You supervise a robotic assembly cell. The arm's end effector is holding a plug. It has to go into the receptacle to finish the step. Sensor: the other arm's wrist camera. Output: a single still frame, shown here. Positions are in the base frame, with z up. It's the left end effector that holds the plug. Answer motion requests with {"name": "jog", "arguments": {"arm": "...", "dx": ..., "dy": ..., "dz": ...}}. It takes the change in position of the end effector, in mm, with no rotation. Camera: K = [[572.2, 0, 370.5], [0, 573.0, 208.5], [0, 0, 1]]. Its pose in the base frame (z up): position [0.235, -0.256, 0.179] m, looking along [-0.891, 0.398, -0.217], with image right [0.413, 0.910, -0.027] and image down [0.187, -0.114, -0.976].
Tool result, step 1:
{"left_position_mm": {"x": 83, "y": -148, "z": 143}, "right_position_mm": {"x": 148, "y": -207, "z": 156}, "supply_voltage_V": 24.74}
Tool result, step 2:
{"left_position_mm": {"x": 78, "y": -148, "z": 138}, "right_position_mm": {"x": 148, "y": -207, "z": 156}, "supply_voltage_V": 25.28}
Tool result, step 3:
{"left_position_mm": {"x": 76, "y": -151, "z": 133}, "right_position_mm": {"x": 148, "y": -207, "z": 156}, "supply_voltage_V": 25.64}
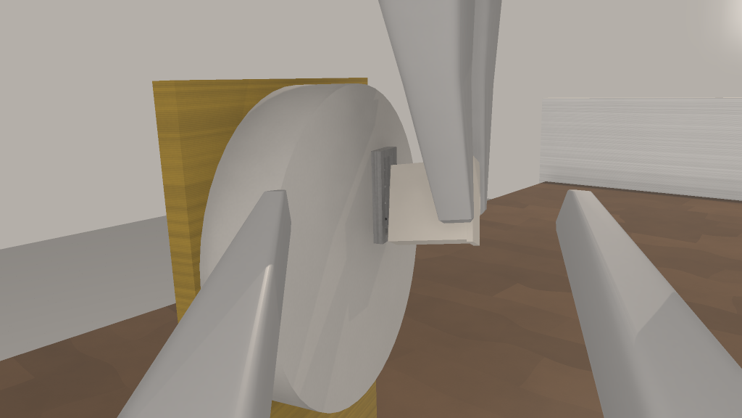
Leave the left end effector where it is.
{"name": "jog", "arguments": {"arm": "left", "dx": 0, "dy": 0, "dz": 0}}

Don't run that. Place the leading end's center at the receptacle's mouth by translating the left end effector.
{"name": "jog", "arguments": {"arm": "left", "dx": -4, "dy": 0, "dz": 3}}

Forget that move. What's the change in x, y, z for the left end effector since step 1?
{"x": -7, "y": -3, "z": -10}

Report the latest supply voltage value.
25.64 V
